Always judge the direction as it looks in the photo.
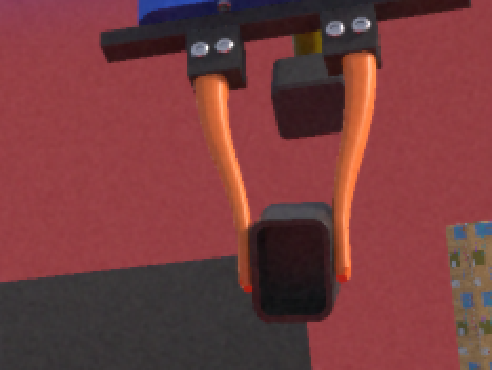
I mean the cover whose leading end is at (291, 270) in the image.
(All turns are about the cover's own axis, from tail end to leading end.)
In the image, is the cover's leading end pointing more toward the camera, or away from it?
Toward
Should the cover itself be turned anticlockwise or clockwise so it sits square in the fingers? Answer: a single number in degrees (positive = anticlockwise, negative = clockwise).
5
